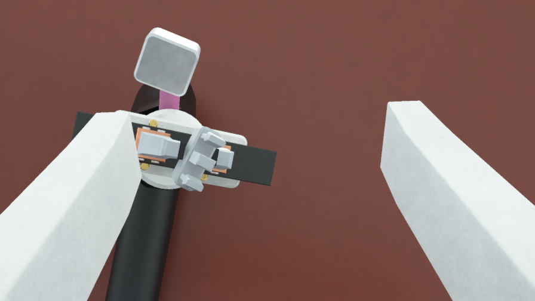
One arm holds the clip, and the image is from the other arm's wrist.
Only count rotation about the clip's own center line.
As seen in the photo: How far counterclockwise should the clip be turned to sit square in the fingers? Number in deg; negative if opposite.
15.5

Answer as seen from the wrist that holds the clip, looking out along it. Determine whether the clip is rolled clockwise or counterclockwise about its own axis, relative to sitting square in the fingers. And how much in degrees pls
15.5° counterclockwise
